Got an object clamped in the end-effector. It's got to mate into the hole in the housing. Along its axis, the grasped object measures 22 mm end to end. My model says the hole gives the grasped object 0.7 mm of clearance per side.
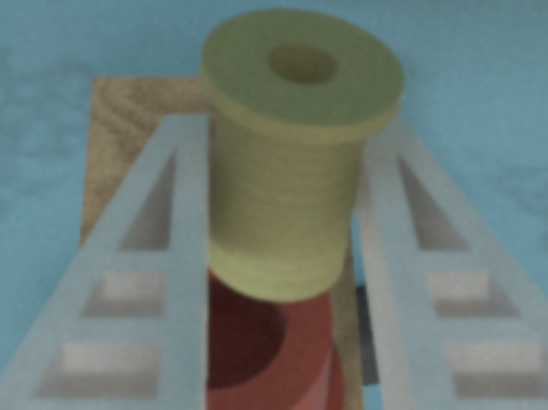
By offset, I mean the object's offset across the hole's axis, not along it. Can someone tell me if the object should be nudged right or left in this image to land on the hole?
It should be nudged left.
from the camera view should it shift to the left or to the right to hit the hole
to the left
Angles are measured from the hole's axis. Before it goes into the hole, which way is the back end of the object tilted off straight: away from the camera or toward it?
The back end is tilted 19° away from the camera.
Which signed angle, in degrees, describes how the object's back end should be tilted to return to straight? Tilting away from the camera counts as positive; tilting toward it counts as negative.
-19°
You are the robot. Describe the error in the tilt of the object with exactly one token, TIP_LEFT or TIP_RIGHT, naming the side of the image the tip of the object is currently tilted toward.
TIP_LEFT
